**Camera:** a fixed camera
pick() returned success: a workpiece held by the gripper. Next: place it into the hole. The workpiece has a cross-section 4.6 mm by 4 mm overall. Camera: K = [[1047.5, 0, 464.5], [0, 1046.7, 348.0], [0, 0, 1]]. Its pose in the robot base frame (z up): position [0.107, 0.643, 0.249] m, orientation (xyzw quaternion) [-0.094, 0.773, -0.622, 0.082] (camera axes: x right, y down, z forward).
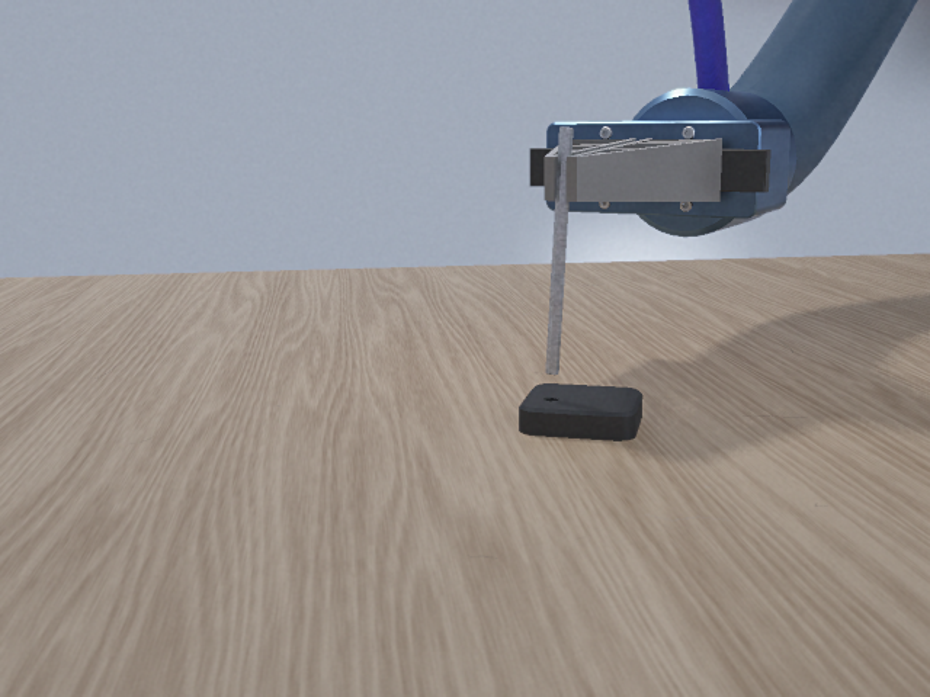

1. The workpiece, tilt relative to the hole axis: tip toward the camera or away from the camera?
Toward
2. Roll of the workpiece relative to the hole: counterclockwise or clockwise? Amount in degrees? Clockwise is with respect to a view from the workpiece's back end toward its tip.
Can't tell exactly from this view: somewhere between 45 degrees clockwise and 5 degrees counterclockwise. I'd look again from closer, or from another side.
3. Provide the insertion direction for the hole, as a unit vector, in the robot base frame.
[0.00, 0.00, -1.00]
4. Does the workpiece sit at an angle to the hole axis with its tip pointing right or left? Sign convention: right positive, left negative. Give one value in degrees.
-3
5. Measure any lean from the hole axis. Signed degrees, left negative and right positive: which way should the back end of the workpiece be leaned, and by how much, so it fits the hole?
-3°
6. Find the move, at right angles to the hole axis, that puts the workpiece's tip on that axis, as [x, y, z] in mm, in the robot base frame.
[0.3, -0.6, 0.0]
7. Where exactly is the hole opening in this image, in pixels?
(551,399)
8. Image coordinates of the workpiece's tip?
(552,374)
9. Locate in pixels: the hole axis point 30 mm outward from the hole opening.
(552,313)
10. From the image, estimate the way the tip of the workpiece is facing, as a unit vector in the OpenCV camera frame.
[-0.04, 0.99, 0.16]
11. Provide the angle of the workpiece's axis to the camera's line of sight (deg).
79 degrees
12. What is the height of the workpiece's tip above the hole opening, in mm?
9 mm
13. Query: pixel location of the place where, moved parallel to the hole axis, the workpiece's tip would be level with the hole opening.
(551,399)
